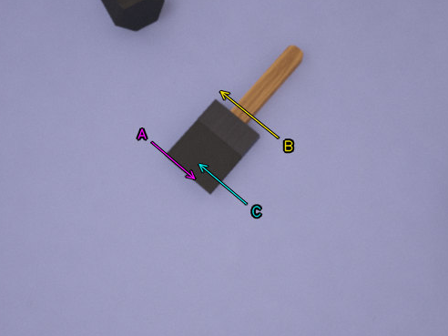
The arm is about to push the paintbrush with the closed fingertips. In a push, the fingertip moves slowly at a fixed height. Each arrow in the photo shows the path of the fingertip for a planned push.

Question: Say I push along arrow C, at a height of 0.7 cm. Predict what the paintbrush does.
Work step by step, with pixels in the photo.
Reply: The push goes from (246, 203) to (199, 164).
In the photo, it goes mostly left.
The center of mass is at (232, 124).
The push's line passes below the center of mass.
Pushing left, below the center of mass, turns it clockwise.
Answer: It slides, and turns clockwise by about 20° (seen from above).
